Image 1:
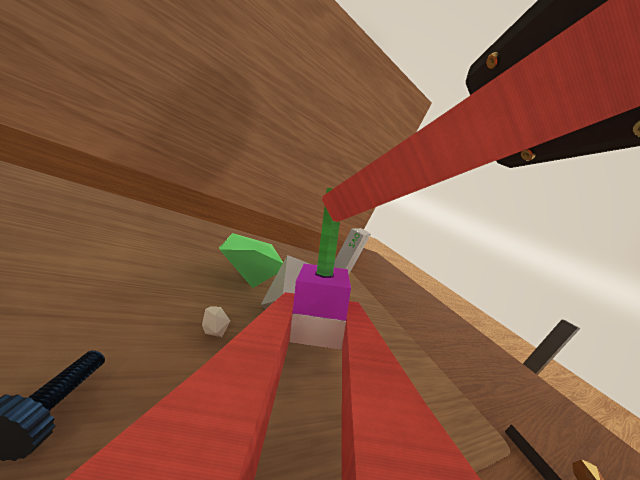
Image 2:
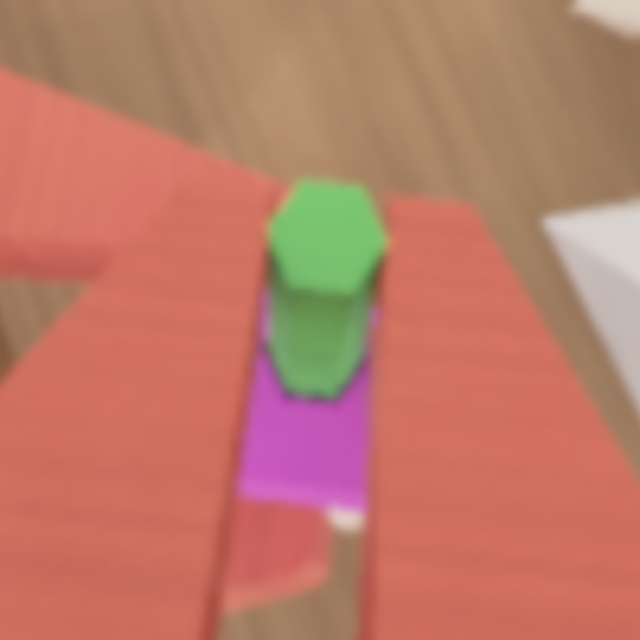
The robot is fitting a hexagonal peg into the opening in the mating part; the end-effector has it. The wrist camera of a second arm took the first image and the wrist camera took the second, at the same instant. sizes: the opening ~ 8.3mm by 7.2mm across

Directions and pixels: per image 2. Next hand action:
It's lined up and straight, so push it straight in.

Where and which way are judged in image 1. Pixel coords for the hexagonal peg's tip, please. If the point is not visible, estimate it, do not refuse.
(324, 272)

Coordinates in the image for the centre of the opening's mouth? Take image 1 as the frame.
(324, 274)

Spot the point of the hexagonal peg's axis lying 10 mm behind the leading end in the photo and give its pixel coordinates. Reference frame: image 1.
(327, 247)

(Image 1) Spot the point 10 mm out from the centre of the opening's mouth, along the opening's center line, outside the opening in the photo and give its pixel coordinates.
(327, 249)

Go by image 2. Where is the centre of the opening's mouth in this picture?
(315, 352)

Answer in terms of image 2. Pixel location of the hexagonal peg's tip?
(315, 350)

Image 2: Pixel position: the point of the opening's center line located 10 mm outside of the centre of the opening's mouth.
(318, 323)

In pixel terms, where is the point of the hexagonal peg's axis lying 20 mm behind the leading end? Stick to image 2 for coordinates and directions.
(321, 285)

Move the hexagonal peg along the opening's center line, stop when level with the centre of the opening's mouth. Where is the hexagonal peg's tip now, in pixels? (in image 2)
(315, 352)

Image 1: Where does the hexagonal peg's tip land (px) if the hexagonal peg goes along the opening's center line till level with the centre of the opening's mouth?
(324, 274)
